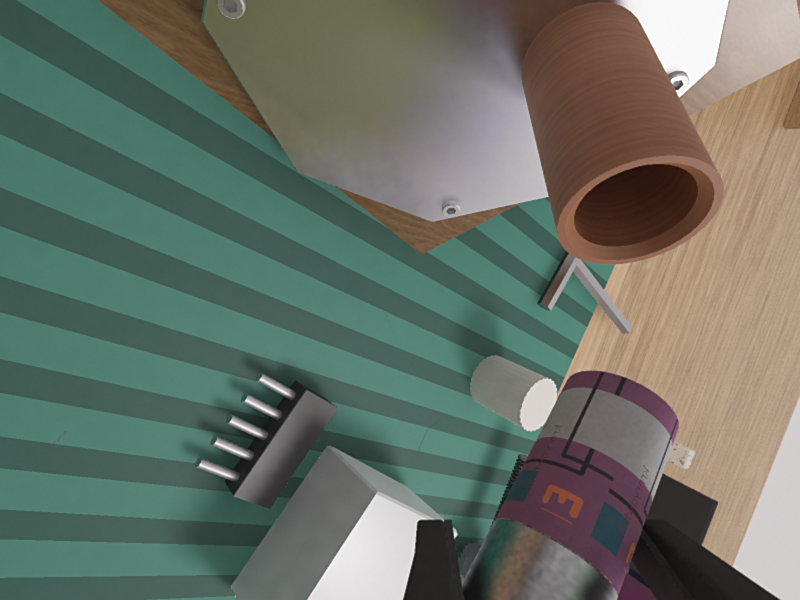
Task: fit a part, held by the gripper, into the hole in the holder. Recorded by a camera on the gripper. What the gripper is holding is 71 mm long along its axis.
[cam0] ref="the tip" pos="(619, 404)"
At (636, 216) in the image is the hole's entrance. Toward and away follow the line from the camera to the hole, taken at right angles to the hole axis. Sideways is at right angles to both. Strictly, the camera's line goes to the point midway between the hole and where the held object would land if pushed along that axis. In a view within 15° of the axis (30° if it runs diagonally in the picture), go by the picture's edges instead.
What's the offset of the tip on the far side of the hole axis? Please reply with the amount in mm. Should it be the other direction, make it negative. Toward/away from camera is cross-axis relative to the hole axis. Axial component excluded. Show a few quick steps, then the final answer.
Tip at (619, 404), hole at (636, 216)
Gap along the axis ≈ 28.5 mm
Pushed straight in, it lands at (588, 284)
Its miss has a component of 51.4 px further from the camera
Scale that way ≈ 2.83 px/mm
Offset = 51.4 / 2.83 = 18.2 mm
Answer: +18.2
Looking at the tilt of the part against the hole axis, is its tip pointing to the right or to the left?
right
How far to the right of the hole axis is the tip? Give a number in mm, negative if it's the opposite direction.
-12.4
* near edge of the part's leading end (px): (615, 372)
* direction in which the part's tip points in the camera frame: [0.55, -0.70, 0.46]
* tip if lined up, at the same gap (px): (684, 351)
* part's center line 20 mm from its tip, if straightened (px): (648, 516)
